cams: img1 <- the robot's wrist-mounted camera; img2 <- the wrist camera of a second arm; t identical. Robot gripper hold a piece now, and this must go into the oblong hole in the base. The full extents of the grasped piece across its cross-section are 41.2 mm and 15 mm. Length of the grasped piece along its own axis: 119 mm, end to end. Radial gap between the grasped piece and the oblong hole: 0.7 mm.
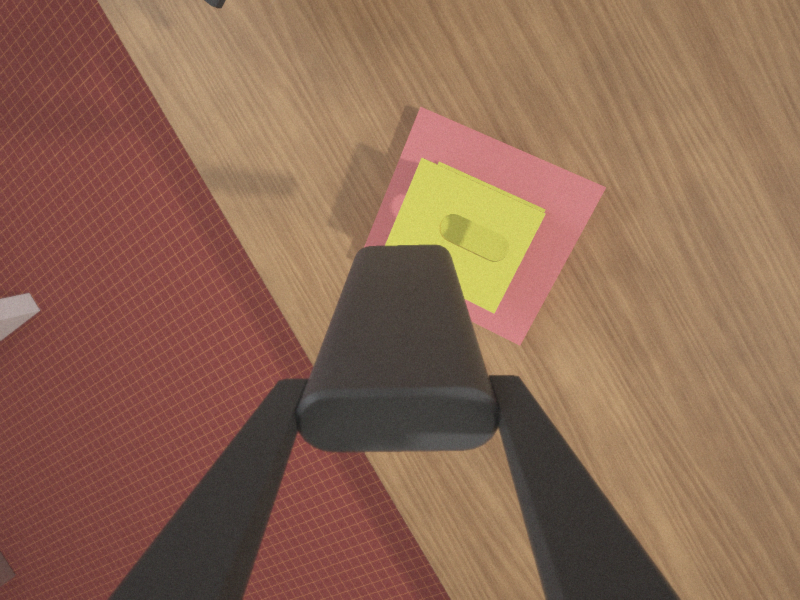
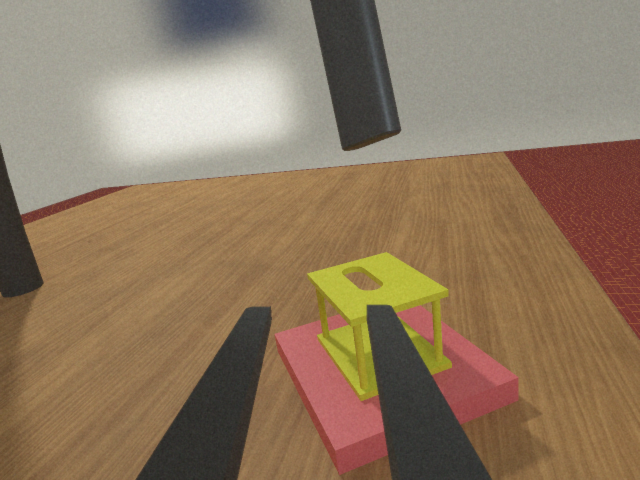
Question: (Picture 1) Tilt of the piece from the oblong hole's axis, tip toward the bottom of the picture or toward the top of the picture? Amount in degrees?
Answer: up, 7 degrees
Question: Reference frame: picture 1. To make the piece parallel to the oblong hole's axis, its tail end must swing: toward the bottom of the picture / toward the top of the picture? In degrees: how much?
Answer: up, 7 degrees
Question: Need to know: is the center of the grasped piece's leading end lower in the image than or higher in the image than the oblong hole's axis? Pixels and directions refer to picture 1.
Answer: lower
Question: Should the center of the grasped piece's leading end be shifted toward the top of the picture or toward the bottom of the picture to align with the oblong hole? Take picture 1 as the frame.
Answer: up
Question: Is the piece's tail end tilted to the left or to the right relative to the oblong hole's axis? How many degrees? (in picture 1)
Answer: right, 15 degrees
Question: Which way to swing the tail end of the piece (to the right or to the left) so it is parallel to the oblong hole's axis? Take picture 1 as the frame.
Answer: left
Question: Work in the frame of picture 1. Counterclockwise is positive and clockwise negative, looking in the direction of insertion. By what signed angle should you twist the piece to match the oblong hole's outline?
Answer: -24°
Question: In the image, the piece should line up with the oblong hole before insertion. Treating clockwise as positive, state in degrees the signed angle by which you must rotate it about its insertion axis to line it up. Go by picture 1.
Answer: +24°
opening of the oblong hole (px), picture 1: (473, 237)
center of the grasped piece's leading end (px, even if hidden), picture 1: (402, 261)
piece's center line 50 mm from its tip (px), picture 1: (401, 303)
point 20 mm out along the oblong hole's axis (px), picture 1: (468, 241)
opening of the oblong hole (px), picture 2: (361, 277)
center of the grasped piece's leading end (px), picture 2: (370, 142)
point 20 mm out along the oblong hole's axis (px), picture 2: (358, 249)
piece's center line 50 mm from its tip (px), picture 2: (352, 55)
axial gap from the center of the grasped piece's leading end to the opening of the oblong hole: 88.6 mm
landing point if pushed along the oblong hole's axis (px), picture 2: (384, 282)
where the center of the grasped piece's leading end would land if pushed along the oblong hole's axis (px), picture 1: (443, 240)
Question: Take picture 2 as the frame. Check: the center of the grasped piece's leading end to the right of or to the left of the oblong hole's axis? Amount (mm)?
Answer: right, 14.4 mm
